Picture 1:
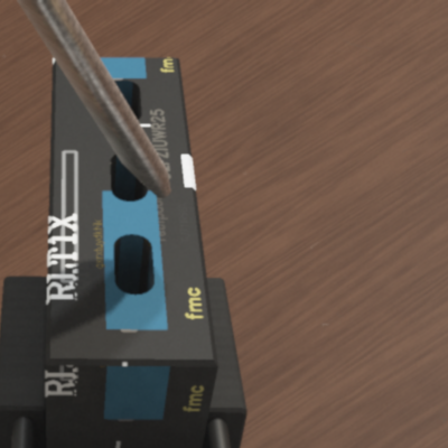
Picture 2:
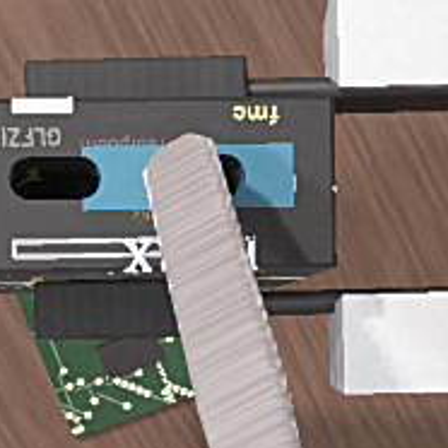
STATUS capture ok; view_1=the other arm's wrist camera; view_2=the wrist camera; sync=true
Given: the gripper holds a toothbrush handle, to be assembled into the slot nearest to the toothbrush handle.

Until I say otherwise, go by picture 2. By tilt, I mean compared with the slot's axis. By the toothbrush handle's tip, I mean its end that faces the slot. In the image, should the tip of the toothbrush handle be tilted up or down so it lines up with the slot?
down
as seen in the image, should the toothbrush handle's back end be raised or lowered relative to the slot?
it should be raised.
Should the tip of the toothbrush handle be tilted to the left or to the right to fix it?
The tip should be tilted to the right.
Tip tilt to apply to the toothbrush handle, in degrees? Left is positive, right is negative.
-3°
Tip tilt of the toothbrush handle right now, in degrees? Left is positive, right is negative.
+3°
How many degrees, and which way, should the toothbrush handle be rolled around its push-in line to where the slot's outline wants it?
29° clockwise.
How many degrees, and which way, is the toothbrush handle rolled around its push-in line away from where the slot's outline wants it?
29° counterclockwise.
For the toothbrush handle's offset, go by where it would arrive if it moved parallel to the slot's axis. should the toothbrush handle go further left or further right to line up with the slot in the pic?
further right
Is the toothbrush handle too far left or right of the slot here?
left
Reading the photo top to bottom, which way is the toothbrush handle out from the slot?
Toward the top
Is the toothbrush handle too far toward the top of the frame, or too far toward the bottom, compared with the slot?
Too far toward the top
